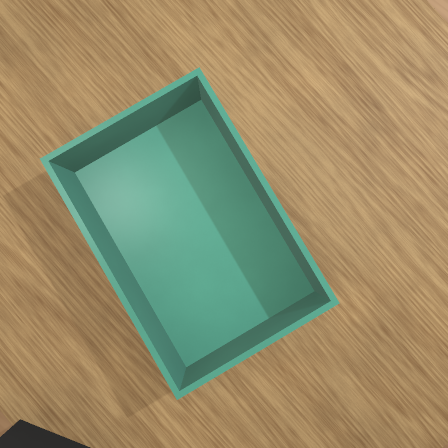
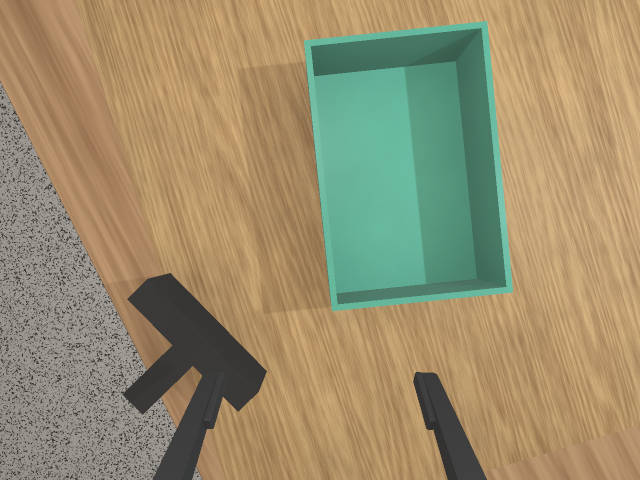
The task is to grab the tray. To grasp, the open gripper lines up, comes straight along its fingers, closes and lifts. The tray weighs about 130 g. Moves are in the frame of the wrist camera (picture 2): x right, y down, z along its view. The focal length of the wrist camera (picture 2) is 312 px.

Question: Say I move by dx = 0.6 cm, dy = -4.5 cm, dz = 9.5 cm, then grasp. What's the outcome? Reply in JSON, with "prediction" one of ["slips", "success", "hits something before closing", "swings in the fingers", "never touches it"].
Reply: {"prediction": "success"}

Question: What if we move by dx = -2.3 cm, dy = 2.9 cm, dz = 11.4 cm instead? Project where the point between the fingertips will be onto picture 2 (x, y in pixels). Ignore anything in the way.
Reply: (288, 346)

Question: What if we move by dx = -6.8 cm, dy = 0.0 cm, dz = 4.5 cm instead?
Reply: (186, 337)

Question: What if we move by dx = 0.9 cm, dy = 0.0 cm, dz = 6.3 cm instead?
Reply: (336, 327)

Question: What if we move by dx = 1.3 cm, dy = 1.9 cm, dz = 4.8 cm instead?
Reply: (345, 372)
